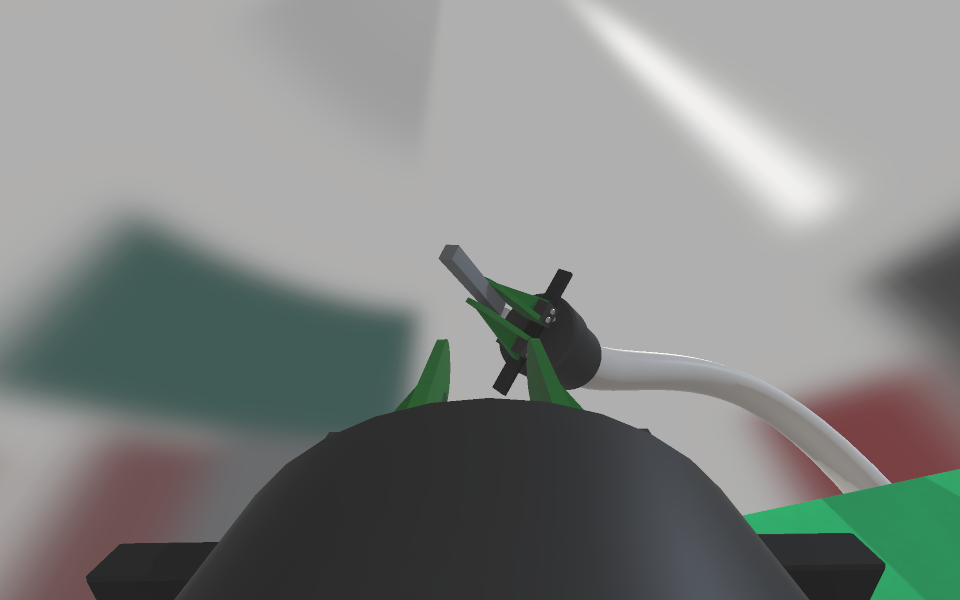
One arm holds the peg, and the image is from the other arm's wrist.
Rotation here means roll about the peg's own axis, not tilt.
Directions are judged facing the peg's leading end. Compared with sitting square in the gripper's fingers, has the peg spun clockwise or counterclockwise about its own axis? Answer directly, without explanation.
Counterclockwise
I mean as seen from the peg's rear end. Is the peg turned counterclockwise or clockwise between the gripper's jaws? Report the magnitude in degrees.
Clockwise, 15 deg
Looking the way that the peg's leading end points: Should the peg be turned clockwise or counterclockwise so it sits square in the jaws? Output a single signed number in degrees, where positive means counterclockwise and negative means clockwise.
15
